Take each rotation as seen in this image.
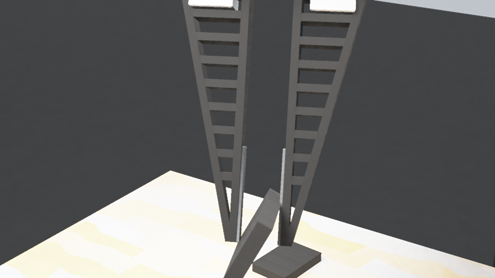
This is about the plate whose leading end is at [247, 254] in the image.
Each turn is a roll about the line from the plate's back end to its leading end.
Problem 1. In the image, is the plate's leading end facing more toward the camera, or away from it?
Toward

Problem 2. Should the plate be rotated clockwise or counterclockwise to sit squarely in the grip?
Counterclockwise
